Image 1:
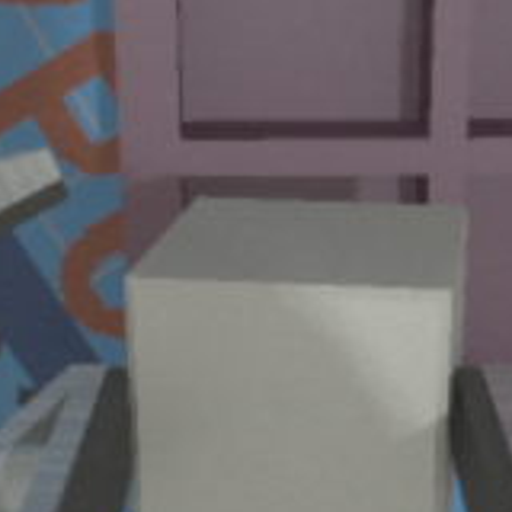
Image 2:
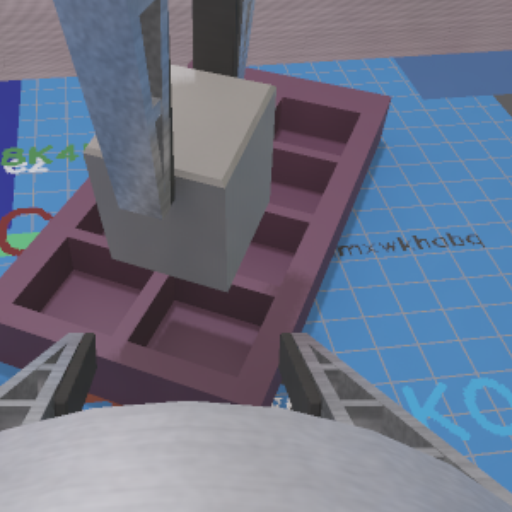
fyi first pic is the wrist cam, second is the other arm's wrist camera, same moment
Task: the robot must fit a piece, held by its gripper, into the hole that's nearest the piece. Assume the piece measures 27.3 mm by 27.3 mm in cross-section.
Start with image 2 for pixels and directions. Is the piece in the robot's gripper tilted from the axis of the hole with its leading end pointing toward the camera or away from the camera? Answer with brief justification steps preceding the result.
Leading end at (192, 231)
30 mm back along its center line: (182, 123)
If it were straight, that would be at (193, 106)
The difference has a component of 14.5 px toward the camera
At about 2.82 px/mm, that's 14.5 / 2.82 = 5.1 mm
Its rear end leans asin(5.1 / 30) = 10° that way, so its leading end points away from the camera
Answer: away
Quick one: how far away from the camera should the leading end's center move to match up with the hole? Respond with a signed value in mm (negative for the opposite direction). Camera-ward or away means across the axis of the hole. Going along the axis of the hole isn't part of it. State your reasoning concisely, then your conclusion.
Image 2: leading end at (192, 231), hole at (203, 318)
Image 1: leading end at (330, 329), hole at (305, 295)
Let g be the gap along the axis, d the offset away from image 2's camera, and s the offset to the right in image 2
s ≈ -3.1 mm
In image 2 it looks 19.5 mm out along the axis: 0.68 g + 0.73 d + 0.01 s = 19.5
In image 1 it looks 2.1 mm across the axis (right is positive): 0.98 d + 0.21 s = 2.1
Solving: g = 25.7 mm, d = 2.8 mm
Answer: -2.8
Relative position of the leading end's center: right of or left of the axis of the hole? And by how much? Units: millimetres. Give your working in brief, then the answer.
Leading end at (192, 231), hole at (203, 318)
Gap along the axis ≈ 25.6 mm
Pushed straight in, it lands at (191, 310)
Its miss has a component of 11.9 px left
Scale that way ≈ 3.91 px/mm
Offset = 11.9 / 3.91 = 3.0 mm
Answer: left, 3.0 mm
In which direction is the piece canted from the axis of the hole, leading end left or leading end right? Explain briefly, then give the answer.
Leading end at (192, 231)
30 mm back along its center line: (182, 123)
If it were straight, that would be at (193, 106)
The difference has a component of 11.0 px left
At about 5.35 px/mm, that's 11.0 / 5.35 = 2.1 mm
Its rear end leans asin(2.1 / 30) = 4° that way, so its leading end points right
Answer: right
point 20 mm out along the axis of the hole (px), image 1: (313, 347)
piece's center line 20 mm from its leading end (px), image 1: (304, 394)
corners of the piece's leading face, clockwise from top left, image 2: (163, 179), (264, 204), (225, 290), (117, 259)
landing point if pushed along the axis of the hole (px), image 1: (317, 263)
